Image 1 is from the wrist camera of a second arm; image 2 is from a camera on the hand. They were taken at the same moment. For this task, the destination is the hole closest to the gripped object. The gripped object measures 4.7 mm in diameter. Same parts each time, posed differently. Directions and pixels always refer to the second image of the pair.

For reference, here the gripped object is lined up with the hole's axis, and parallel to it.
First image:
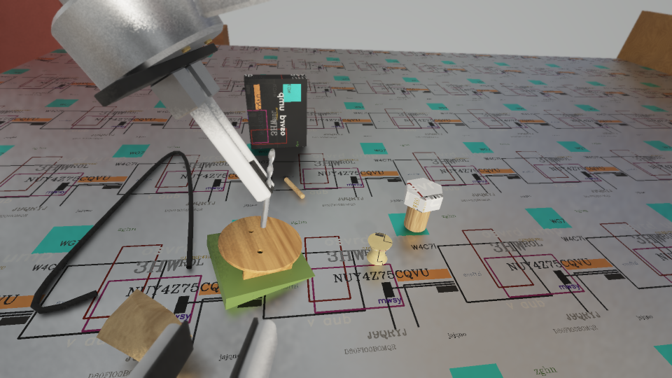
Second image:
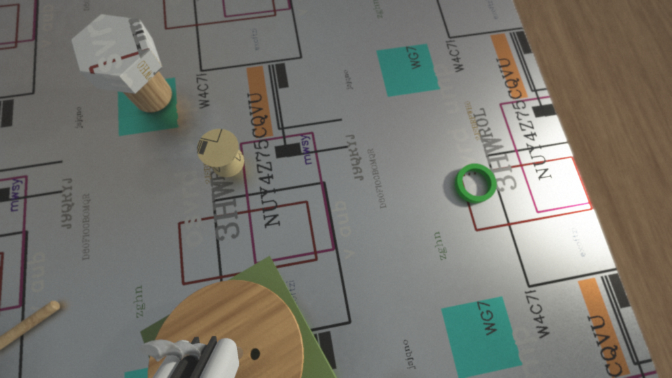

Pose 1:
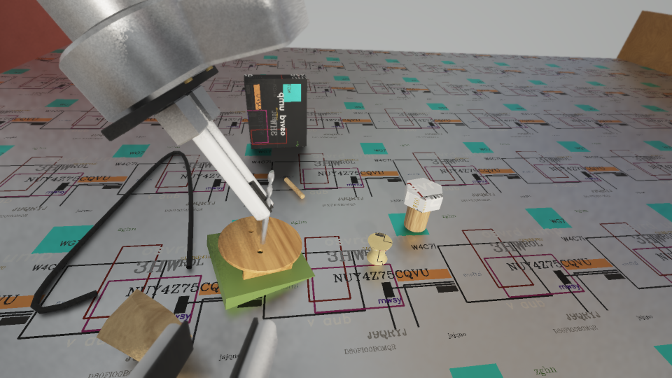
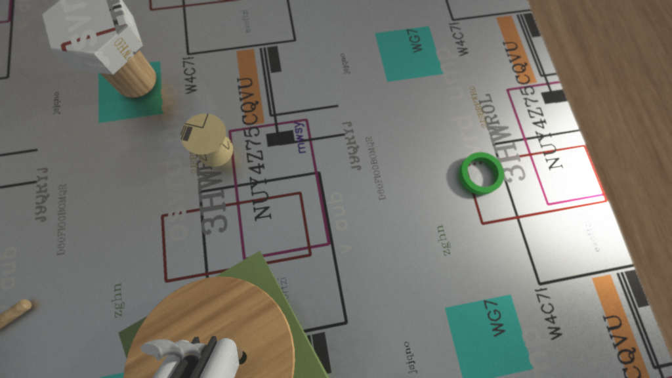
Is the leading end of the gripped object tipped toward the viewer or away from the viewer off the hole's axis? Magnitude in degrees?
0°
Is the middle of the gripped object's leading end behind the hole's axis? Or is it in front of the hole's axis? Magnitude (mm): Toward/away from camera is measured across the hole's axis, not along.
1.3 mm in front
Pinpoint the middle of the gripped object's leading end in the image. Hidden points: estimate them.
[236, 353]
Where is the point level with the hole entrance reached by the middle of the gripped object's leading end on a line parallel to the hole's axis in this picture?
[244, 354]
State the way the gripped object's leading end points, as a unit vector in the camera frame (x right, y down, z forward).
[0.04, 0.42, 0.91]

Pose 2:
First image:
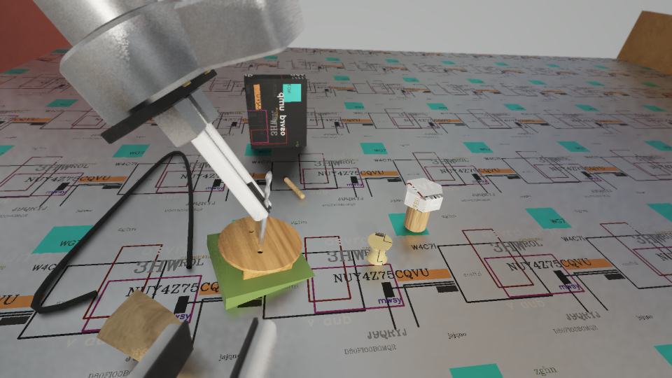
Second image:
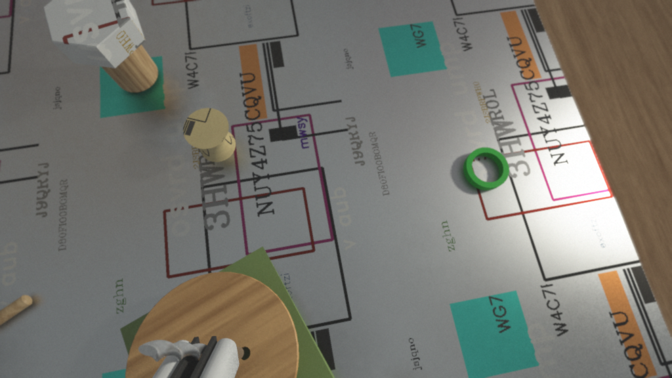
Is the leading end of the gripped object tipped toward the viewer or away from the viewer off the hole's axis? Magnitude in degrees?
0°
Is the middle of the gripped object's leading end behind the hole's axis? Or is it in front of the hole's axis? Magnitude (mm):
0.1 mm behind
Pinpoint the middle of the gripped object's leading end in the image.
[238, 353]
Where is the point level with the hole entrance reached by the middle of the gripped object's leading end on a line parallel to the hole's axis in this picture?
[243, 353]
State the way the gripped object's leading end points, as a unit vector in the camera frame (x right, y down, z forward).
[0.06, 0.42, 0.91]

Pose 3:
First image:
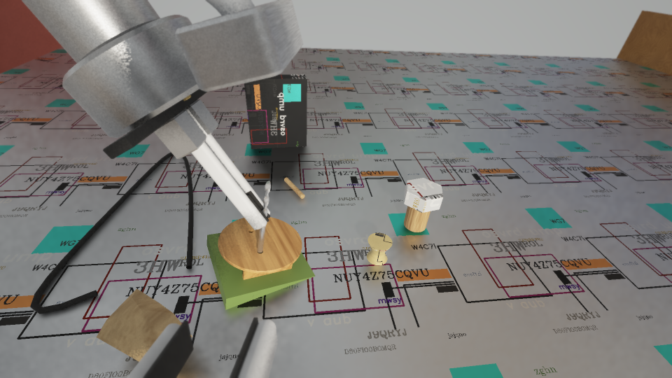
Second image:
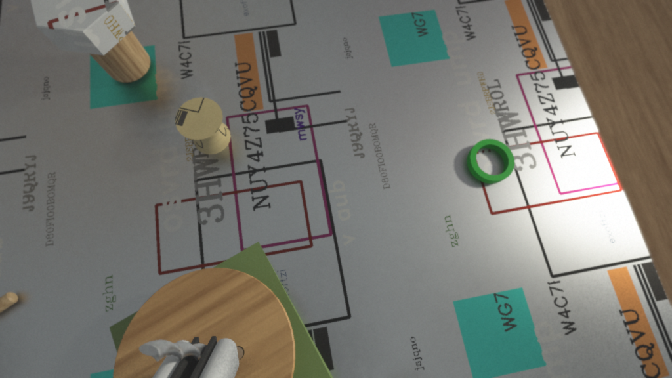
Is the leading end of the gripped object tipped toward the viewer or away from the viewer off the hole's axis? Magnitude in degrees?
0°
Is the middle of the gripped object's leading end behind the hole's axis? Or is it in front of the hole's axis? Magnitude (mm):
0.0 mm
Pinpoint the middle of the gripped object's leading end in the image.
[237, 353]
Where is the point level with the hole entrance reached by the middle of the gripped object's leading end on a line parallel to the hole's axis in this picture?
[237, 353]
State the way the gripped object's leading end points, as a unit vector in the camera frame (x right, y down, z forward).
[0.05, 0.42, 0.91]

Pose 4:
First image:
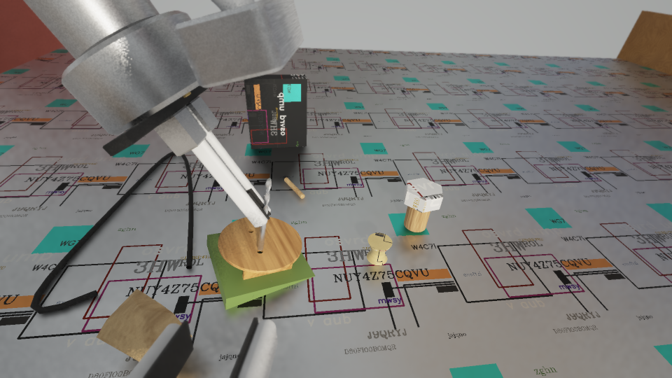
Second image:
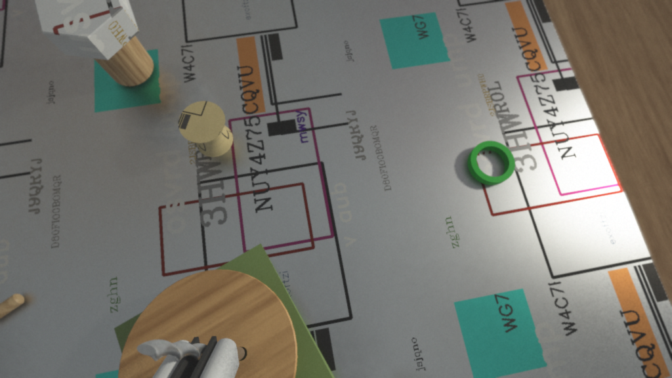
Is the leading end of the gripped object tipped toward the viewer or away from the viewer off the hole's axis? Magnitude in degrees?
1° toward
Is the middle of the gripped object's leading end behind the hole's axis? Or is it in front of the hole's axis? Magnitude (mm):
0.0 mm
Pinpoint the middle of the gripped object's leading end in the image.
[239, 353]
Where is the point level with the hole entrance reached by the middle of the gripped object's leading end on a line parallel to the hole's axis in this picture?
[240, 353]
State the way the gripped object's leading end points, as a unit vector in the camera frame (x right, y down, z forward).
[0.07, 0.42, 0.91]
